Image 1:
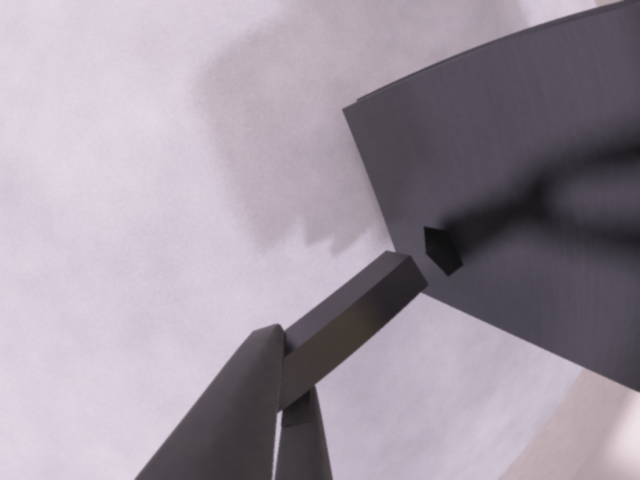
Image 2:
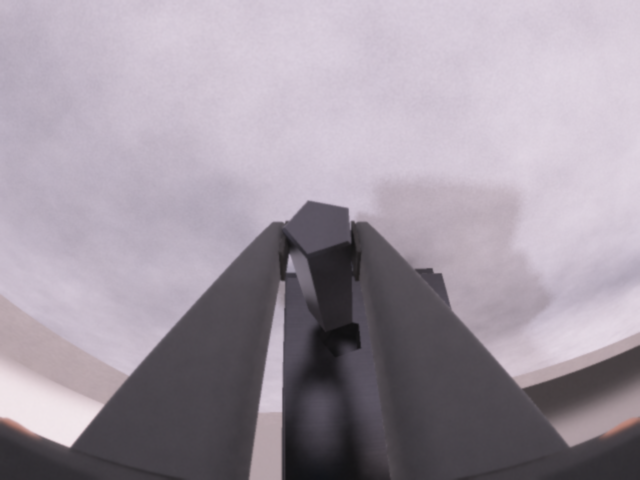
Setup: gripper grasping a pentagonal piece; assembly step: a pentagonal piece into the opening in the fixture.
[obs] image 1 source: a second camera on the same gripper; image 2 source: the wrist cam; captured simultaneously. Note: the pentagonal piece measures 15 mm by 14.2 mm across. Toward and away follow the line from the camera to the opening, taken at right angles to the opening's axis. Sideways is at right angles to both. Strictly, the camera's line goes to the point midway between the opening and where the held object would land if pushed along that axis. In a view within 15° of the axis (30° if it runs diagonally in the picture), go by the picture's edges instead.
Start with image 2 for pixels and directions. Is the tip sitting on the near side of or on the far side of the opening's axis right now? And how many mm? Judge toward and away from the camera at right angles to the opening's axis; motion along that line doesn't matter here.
far side, 5.5 mm
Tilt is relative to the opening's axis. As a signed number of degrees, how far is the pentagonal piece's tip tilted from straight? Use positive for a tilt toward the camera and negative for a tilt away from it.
-7°
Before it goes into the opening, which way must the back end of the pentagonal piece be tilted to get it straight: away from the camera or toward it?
The back end must be tilted 7° away from the camera.
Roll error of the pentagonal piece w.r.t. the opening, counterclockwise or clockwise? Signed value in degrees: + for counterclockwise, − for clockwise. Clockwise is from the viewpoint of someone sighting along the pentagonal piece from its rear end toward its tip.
-2
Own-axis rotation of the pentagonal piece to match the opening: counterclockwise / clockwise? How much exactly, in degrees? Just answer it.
counterclockwise, 2°
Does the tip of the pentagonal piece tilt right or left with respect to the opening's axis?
right
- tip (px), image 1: [407, 270]
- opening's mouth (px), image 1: [441, 250]
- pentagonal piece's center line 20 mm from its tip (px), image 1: [352, 318]
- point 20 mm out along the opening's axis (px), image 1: [379, 290]
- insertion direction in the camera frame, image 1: [0.86, -0.45, 0.25]
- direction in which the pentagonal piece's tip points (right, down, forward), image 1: [0.77, -0.55, 0.33]
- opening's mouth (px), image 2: [341, 336]
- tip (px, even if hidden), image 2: [332, 310]
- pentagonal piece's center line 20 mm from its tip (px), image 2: [328, 285]
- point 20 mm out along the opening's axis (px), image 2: [345, 309]
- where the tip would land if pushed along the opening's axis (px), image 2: [332, 321]
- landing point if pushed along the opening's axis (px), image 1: [429, 256]
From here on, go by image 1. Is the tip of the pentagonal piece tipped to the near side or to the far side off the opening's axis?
far side
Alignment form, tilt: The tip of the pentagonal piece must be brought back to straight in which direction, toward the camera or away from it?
The tip must be brought back 3° toward the camera.
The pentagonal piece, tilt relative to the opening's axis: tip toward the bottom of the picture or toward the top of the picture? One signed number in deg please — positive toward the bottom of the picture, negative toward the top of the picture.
-8
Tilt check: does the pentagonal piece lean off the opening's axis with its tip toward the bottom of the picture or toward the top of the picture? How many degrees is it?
up, 8°
